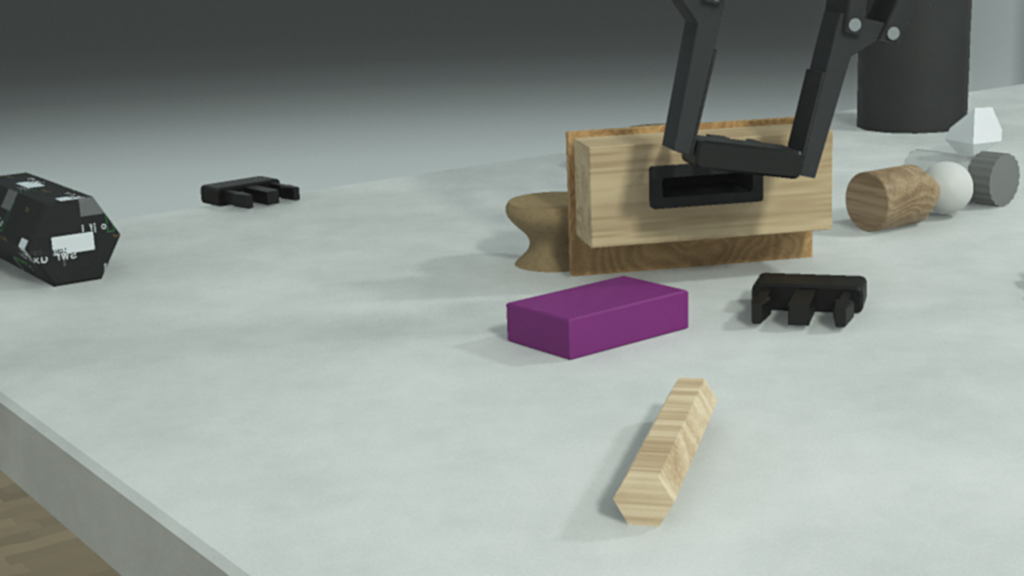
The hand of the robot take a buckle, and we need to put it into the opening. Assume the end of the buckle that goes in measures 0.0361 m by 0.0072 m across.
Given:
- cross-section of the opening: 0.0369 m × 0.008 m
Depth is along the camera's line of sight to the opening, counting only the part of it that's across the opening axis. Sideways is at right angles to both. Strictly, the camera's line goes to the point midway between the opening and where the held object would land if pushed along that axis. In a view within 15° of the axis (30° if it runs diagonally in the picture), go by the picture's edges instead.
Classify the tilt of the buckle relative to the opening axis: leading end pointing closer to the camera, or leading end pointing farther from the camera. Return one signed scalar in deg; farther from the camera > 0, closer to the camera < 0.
0

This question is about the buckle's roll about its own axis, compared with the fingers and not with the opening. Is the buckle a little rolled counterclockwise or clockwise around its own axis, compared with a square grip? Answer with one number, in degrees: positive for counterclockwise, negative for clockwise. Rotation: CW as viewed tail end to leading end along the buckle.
+4

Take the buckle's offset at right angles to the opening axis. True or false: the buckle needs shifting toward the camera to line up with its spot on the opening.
False

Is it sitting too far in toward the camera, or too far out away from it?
Too far in toward the camera

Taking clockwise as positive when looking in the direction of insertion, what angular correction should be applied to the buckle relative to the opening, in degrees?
-10°

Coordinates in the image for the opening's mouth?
(707, 184)

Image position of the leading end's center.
(713, 143)

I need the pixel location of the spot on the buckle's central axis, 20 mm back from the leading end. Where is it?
(730, 151)

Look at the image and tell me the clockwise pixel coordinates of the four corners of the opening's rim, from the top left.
(662, 177), (753, 171), (753, 191), (662, 198)

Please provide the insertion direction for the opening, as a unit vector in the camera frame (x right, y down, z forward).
[-0.18, -0.23, 0.96]

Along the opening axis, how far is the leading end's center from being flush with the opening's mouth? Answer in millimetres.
7.7 mm

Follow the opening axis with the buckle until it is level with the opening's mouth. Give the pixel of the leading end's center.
(707, 141)
